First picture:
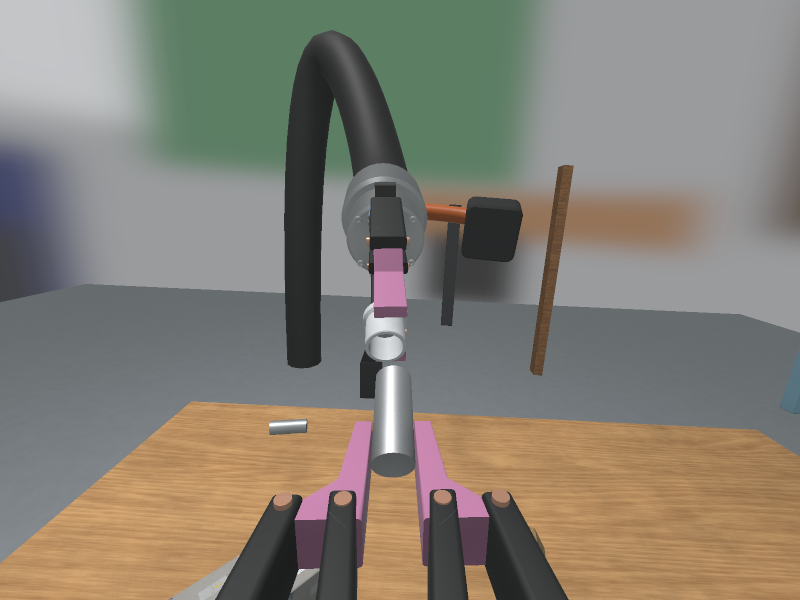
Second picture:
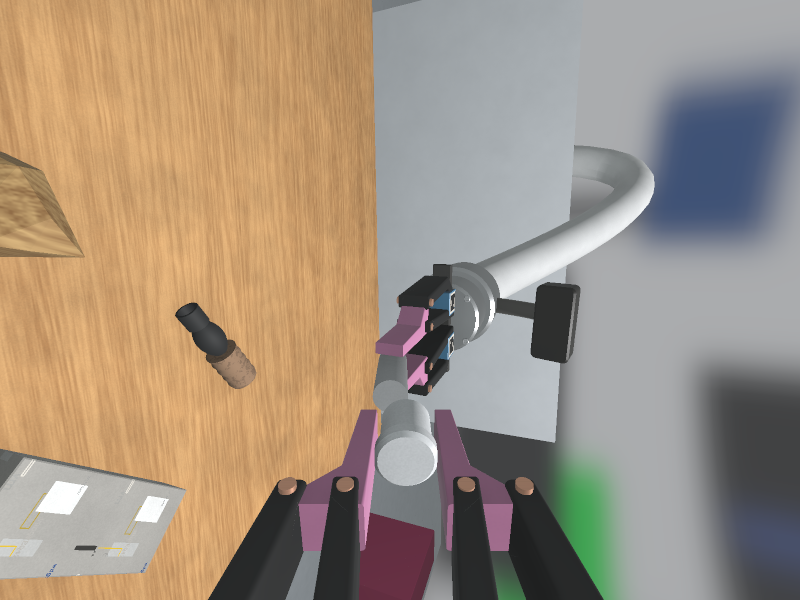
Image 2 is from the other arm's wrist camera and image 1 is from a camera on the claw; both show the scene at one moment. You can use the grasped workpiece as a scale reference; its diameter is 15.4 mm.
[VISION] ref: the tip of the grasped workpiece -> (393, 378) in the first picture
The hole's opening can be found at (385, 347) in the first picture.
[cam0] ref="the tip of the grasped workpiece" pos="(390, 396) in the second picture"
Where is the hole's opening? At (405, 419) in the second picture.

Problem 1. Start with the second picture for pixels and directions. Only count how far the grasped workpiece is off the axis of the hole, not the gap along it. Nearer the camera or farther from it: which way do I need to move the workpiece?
Farther from it.
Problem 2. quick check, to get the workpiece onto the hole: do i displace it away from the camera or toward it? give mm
away from the camera, 2.7 mm
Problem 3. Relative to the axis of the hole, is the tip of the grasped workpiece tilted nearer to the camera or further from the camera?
nearer
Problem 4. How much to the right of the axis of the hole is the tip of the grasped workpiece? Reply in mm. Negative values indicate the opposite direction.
-6.8
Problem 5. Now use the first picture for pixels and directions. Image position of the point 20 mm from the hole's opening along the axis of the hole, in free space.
(386, 380)
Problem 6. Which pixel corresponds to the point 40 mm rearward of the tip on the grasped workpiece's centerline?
(393, 465)
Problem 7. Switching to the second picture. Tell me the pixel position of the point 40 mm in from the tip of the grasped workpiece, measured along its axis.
(392, 361)
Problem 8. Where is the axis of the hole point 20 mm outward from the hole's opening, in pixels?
(405, 394)
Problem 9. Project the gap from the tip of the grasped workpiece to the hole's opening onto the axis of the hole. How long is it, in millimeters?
12.7 mm
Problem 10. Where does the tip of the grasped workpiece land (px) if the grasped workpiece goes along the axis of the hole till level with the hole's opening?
(389, 413)
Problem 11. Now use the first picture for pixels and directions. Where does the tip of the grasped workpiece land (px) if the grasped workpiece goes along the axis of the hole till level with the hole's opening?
(392, 358)
